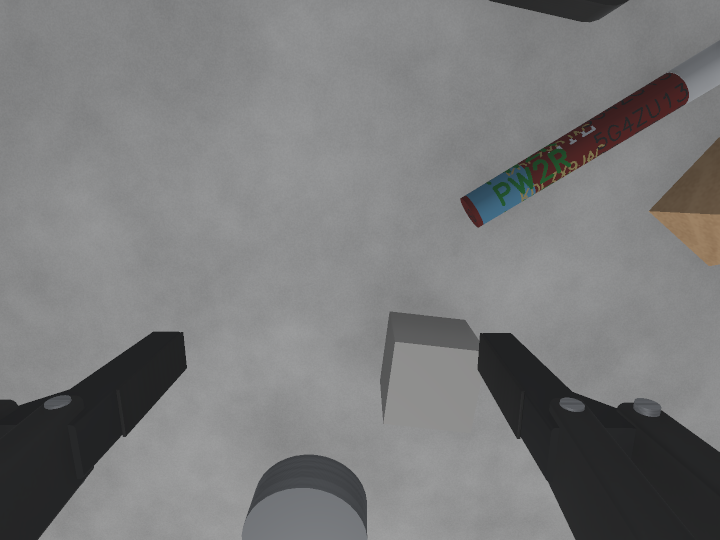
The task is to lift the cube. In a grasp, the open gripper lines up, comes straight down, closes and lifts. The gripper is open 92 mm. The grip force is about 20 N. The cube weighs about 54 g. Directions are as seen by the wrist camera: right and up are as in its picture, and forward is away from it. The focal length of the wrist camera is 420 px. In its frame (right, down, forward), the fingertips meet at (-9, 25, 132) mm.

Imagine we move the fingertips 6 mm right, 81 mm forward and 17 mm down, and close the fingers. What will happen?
A finger hits the cube on the way in.

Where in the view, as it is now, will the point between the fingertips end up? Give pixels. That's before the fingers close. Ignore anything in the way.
(353, 352)

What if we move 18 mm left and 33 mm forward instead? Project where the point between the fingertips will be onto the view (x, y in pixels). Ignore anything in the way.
(289, 335)

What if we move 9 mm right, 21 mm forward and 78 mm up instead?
(359, 126)

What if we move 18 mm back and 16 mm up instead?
(327, 302)

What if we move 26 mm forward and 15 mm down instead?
(336, 376)
